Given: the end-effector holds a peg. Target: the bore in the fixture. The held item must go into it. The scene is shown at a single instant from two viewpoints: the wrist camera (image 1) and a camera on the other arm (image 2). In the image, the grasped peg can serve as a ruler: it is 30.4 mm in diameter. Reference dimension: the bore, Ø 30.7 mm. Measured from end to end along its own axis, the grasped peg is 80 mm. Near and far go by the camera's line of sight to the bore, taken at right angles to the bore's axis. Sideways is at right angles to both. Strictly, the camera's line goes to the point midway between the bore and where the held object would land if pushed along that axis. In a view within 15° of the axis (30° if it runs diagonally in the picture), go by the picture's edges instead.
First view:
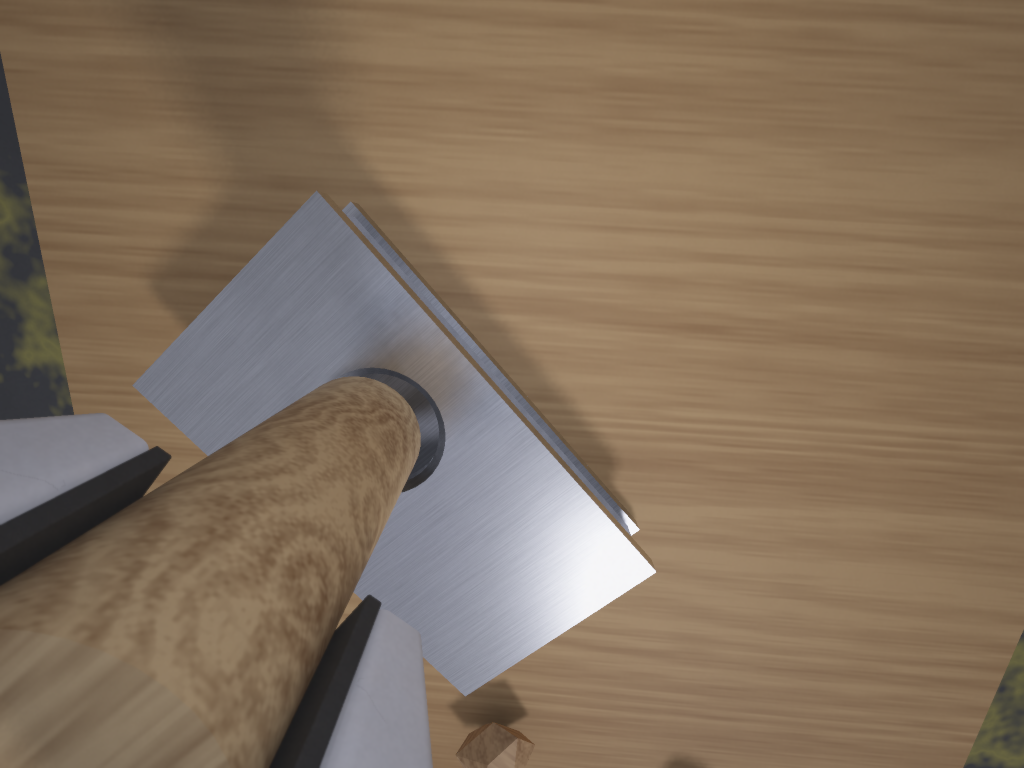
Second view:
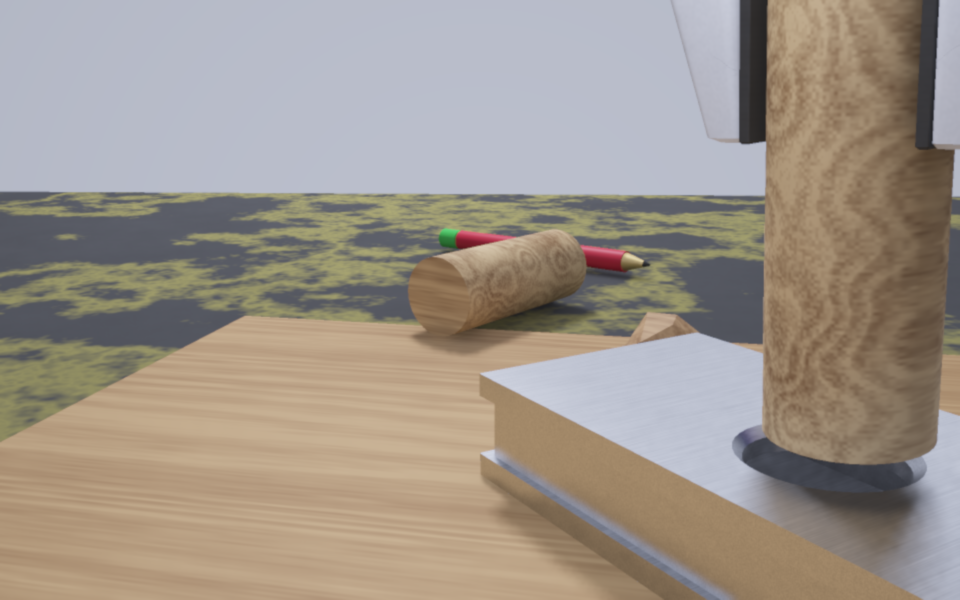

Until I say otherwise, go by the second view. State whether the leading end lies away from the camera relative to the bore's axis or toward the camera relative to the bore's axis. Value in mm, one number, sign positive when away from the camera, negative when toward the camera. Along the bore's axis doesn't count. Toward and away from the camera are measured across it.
-0.5
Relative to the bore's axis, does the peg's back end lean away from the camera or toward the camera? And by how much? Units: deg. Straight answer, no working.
toward, 2°
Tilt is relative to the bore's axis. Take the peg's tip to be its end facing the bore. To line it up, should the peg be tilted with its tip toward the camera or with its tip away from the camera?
Tilt it 2° with its tip toward the camera.
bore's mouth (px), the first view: (378,433)
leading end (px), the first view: (358,436)
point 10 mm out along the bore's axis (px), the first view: (364,448)
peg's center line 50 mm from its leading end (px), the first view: (248,560)
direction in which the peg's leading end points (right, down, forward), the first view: [0.00, -0.25, 0.97]
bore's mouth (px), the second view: (826,453)
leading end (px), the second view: (846,430)
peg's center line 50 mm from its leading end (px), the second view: (856,161)
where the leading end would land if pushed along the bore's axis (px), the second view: (844,456)
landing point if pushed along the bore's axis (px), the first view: (365,429)
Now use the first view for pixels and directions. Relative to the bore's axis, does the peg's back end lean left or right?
right
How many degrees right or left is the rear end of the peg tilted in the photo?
3° right.
